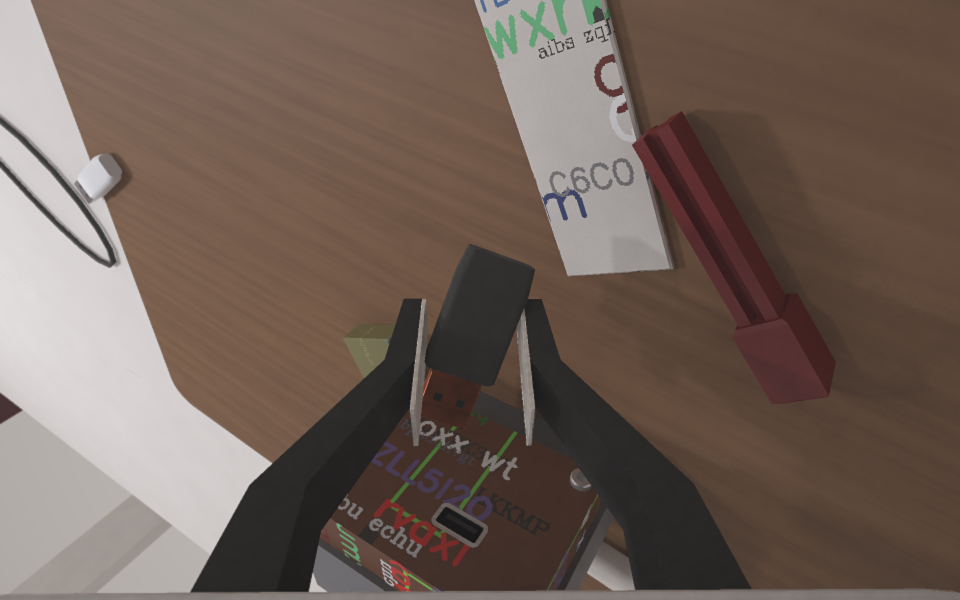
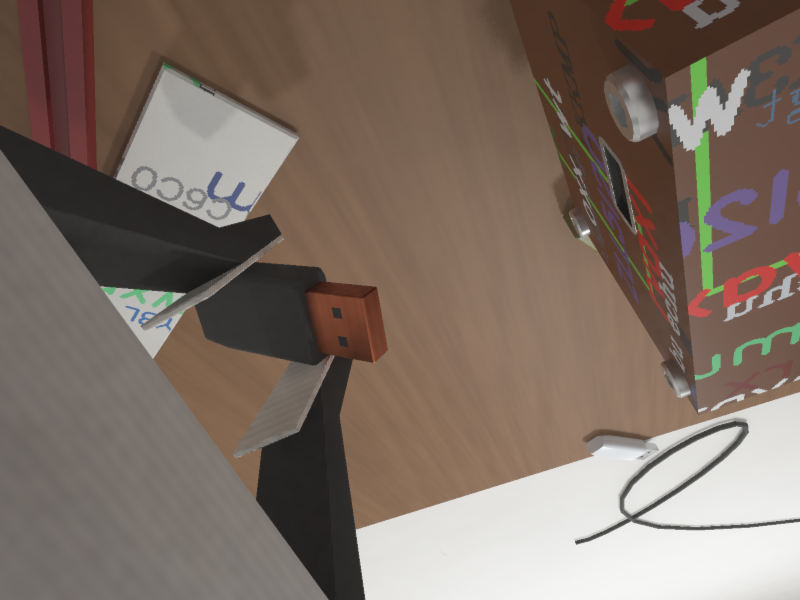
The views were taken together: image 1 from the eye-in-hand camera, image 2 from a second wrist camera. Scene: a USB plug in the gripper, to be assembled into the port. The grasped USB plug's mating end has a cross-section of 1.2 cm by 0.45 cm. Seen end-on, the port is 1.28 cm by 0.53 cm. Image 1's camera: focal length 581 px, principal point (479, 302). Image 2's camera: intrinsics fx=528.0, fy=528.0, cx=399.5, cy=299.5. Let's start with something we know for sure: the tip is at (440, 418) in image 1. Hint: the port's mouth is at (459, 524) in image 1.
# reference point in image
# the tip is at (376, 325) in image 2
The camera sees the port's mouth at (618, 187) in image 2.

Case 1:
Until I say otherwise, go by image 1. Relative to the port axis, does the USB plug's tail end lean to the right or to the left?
right
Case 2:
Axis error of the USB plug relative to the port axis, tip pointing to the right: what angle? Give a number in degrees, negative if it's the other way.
-22
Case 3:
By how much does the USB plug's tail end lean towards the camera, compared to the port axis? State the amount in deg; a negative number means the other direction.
-26
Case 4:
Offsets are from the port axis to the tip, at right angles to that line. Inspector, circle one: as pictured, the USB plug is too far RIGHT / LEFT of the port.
Left
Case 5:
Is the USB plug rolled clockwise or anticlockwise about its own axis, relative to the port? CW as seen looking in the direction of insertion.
anticlockwise
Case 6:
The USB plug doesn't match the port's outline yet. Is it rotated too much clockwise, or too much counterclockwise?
It's rotated too much counterclockwise.
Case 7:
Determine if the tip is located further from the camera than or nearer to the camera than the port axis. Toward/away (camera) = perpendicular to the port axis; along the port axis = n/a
further
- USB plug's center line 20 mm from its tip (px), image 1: (470, 339)
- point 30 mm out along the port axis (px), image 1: (457, 456)
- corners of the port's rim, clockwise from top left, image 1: (445, 505), (484, 528), (474, 544), (434, 520)
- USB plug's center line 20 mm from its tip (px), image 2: (284, 312)
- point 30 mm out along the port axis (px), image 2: (424, 280)
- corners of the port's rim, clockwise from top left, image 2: (602, 142), (620, 165), (633, 229), (616, 205)
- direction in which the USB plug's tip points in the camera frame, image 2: [0.85, 0.09, -0.52]
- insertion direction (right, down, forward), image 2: [0.88, -0.42, -0.24]
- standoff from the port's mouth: 40.9 mm
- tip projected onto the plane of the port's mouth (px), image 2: (623, 209)
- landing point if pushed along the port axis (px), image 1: (445, 516)
